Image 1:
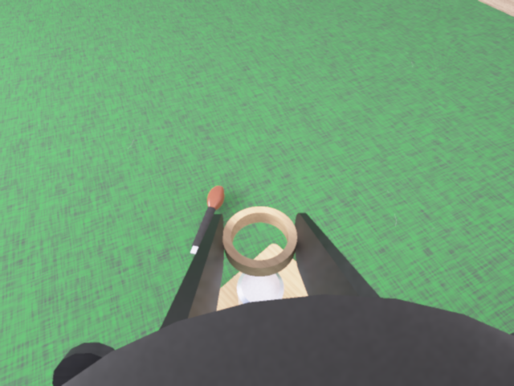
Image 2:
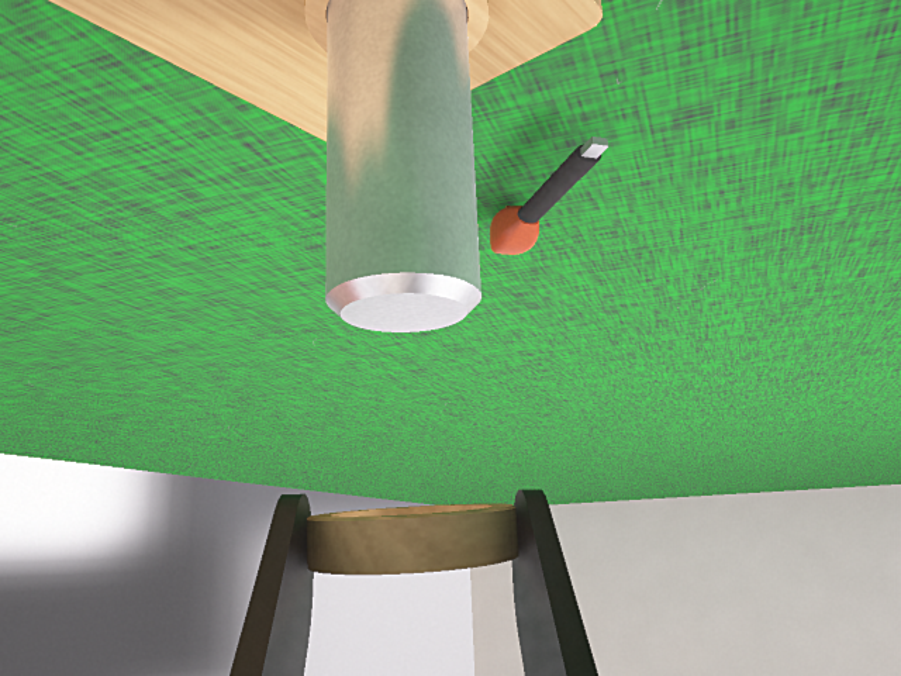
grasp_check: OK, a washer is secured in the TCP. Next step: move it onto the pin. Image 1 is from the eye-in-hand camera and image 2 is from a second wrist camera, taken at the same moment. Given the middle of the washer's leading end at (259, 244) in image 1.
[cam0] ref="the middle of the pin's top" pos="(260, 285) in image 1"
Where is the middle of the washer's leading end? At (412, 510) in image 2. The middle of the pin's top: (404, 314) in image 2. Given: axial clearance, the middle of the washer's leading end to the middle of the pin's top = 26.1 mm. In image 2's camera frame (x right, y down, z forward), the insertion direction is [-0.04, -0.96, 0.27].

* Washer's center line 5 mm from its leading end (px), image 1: (259, 237)
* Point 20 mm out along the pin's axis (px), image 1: (261, 266)
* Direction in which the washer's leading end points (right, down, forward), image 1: [0.02, 0.69, 0.73]
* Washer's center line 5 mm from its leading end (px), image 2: (413, 548)
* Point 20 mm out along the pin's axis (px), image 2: (407, 460)
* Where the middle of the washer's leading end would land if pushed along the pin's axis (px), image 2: (407, 327)
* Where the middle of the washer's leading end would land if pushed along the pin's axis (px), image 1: (259, 271)
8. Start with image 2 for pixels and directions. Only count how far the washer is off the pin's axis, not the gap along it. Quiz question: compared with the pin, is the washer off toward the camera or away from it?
Away from it
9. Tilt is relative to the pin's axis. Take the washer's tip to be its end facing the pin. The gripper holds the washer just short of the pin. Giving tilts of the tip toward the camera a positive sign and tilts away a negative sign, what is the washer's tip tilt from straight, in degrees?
+6°
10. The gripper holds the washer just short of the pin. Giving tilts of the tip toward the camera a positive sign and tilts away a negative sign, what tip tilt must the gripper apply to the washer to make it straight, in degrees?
-6°
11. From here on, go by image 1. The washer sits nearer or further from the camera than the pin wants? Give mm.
Further, 7 mm.
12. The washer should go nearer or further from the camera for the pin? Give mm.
Nearer, 7 mm.
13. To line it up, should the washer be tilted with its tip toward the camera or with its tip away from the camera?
Tilt it 5° with its tip away from the camera.
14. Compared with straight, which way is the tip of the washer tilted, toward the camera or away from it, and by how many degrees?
Toward the camera, 5°
